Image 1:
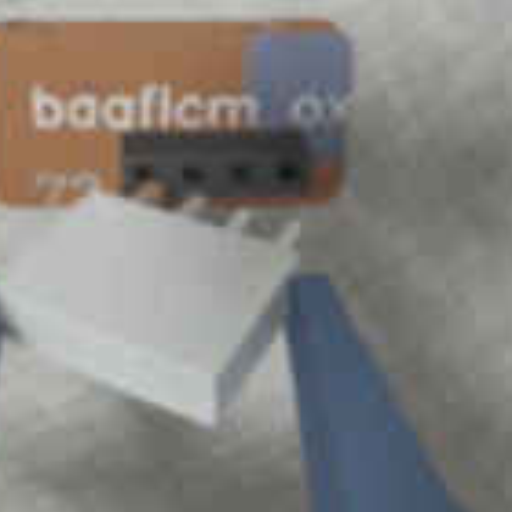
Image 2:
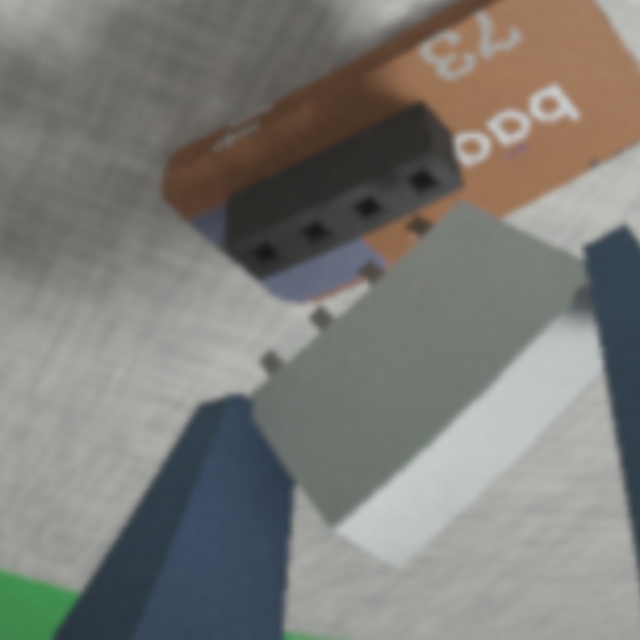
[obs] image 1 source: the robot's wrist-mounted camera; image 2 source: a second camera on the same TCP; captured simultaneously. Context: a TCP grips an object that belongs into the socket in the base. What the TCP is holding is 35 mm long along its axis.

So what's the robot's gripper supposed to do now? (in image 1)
Swing the object's rear end 33° right and 3° closer to the camera, pivoting on its leading end. Then guide it straight in.
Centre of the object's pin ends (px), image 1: (224, 209)
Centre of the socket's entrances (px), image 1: (217, 175)
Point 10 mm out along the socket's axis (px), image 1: (222, 201)
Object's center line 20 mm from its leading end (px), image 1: (156, 286)
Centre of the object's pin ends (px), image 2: (344, 294)
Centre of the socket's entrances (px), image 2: (340, 221)
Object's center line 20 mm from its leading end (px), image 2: (421, 362)
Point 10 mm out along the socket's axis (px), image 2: (343, 278)
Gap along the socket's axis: 0.0126 m
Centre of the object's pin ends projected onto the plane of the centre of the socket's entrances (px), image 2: (340, 221)
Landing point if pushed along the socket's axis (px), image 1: (216, 175)
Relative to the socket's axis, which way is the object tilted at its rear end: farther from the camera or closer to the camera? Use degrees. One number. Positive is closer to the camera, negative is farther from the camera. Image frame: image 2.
26
